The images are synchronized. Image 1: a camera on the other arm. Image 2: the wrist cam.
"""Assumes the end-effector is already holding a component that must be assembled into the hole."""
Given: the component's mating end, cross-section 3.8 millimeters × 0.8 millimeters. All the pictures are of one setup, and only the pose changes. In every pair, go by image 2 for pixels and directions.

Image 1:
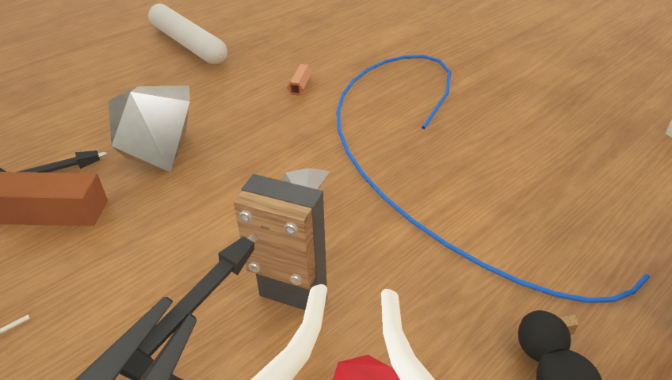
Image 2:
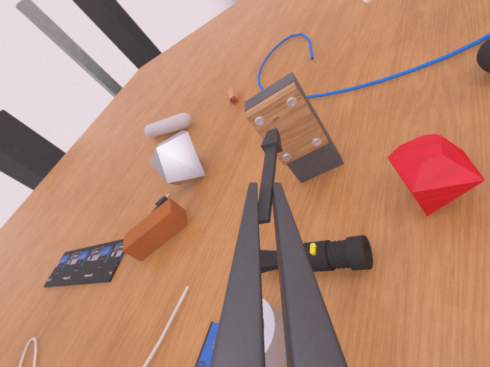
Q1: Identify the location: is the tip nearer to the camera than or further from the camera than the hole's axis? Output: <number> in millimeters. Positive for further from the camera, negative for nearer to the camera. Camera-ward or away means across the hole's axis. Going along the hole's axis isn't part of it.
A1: 2.4
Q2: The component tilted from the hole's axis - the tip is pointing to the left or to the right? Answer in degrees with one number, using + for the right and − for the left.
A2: 9
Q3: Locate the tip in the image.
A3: (274, 126)
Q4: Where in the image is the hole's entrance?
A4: (275, 118)
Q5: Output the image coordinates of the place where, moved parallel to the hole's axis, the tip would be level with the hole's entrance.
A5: (273, 122)
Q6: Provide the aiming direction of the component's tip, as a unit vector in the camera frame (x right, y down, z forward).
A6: [0.14, -0.77, 0.63]

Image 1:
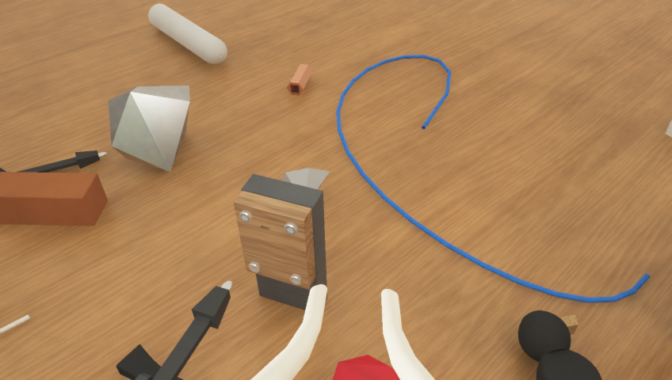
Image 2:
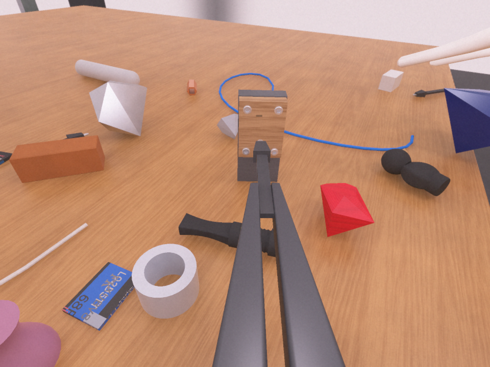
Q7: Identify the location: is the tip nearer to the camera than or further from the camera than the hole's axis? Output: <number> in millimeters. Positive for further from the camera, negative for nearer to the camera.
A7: 1.6
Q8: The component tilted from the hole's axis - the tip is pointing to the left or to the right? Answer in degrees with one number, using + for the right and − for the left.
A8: 0
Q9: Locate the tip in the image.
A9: (260, 139)
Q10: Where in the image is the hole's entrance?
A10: (259, 115)
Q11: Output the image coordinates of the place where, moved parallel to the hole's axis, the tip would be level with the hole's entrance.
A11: (258, 118)
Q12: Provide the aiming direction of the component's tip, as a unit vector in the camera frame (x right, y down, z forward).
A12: [0.00, -0.62, 0.78]

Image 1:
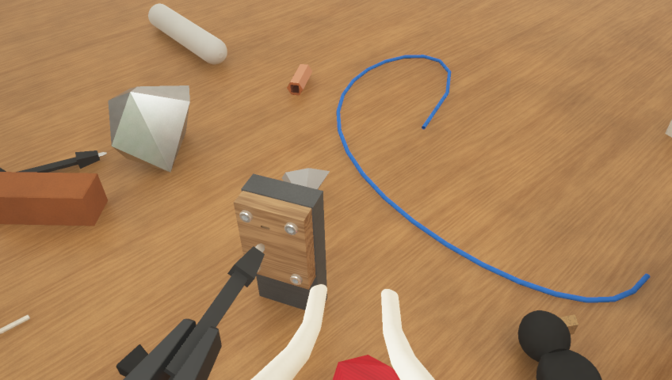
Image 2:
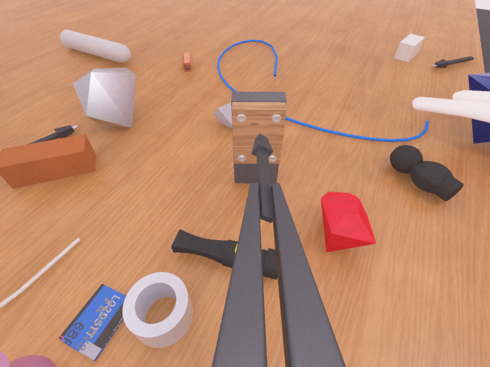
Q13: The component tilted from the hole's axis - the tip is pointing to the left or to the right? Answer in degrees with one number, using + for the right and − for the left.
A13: -1
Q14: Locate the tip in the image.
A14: (260, 133)
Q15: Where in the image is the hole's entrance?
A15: (254, 123)
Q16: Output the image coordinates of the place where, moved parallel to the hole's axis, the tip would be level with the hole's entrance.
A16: (260, 123)
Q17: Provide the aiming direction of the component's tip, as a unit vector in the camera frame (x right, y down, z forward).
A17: [0.00, -0.70, 0.72]
